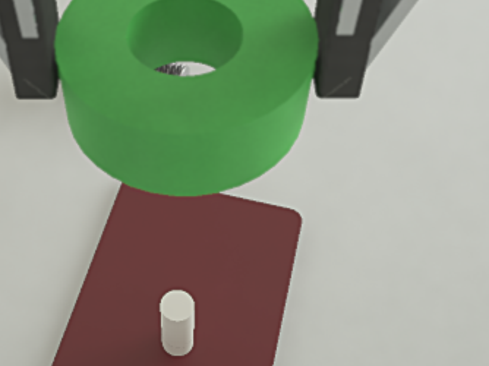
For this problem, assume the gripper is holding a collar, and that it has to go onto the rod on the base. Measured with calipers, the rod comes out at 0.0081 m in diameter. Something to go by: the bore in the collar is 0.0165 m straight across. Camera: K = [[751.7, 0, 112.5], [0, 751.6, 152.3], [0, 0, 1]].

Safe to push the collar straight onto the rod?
Yes. It's lined up and straight, so push it straight on.
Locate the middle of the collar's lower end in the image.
(184, 99)
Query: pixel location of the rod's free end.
(177, 305)
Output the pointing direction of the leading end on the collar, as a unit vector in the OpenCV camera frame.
[0.07, 0.61, 0.79]
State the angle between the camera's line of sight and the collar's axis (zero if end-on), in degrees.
42
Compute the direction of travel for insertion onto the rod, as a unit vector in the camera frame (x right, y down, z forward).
[0.07, 0.61, 0.79]
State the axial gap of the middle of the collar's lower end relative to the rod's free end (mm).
77
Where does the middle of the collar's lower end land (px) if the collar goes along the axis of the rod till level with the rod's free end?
(183, 316)
